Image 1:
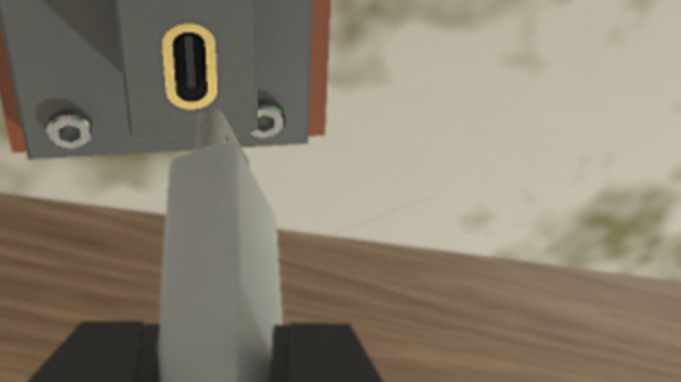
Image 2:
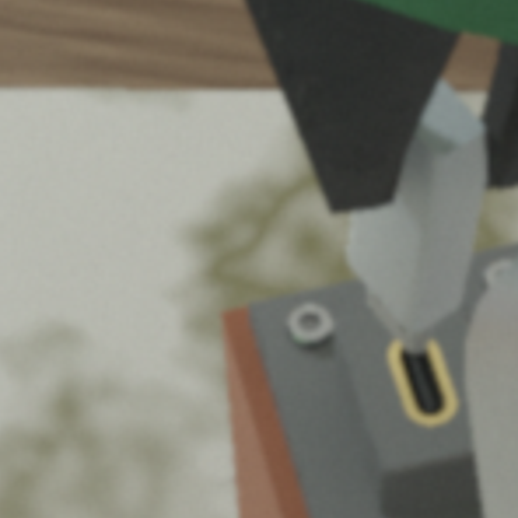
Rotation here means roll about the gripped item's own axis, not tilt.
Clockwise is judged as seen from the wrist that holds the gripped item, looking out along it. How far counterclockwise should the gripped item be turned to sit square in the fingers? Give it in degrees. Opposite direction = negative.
-21.8
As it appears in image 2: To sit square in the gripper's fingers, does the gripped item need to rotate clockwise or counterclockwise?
clockwise
